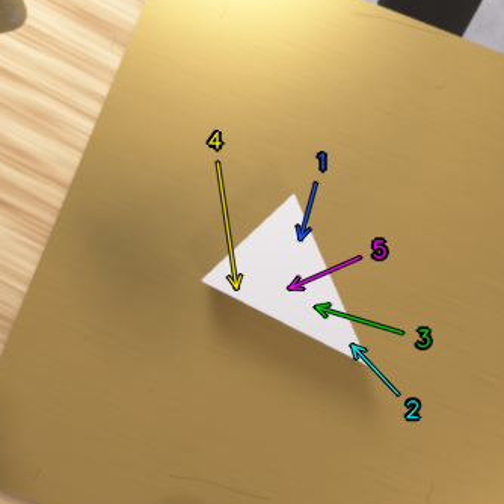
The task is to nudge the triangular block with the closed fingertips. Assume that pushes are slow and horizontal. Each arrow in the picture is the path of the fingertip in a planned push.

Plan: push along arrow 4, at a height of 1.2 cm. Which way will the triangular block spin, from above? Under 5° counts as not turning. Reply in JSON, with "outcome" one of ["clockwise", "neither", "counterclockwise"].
{"outcome": "counterclockwise"}
